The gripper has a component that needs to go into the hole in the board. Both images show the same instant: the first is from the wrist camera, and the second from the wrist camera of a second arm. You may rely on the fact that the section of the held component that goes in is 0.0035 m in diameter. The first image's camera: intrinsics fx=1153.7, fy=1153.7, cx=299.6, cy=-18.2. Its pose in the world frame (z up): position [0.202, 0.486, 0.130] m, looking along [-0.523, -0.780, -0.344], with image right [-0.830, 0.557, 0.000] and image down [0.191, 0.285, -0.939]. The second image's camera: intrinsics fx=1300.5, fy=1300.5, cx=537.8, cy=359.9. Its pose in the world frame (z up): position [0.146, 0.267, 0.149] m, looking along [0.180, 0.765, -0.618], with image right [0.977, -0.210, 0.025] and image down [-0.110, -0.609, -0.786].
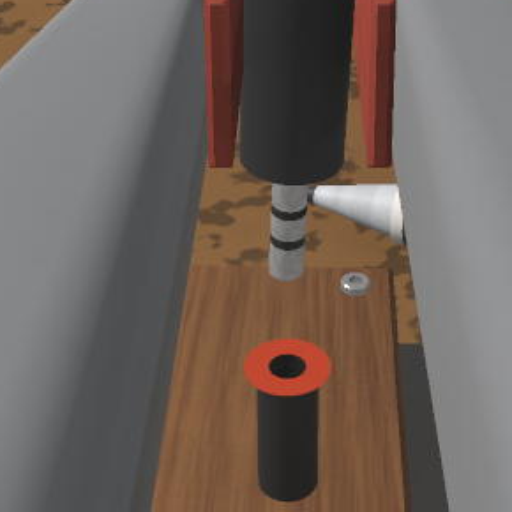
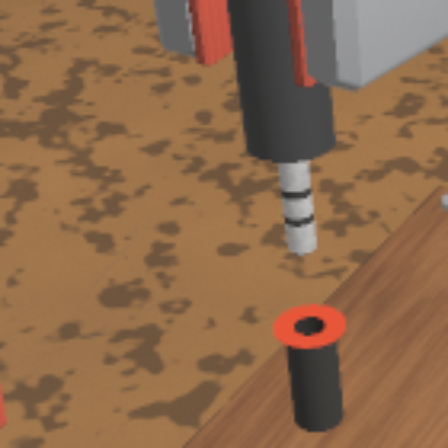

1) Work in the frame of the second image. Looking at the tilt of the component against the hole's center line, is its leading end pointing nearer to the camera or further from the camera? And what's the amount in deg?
nearer, 4°
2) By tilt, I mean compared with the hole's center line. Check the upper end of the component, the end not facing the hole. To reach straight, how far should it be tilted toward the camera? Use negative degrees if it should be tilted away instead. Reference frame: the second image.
4°
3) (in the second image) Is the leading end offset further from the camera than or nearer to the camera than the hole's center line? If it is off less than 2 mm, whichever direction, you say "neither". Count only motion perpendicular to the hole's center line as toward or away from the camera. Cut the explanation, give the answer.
neither
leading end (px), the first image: [285, 273]
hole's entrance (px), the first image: [287, 366]
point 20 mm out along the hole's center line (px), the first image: [286, 200]
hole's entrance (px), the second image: [309, 326]
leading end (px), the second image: [302, 250]
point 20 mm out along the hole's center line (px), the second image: [295, 189]
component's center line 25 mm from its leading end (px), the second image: [280, 52]
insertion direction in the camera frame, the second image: [-0.03, 0.79, 0.62]
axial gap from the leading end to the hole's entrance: 11 mm
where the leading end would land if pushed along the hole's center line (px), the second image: [310, 326]
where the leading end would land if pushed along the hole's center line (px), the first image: [286, 366]
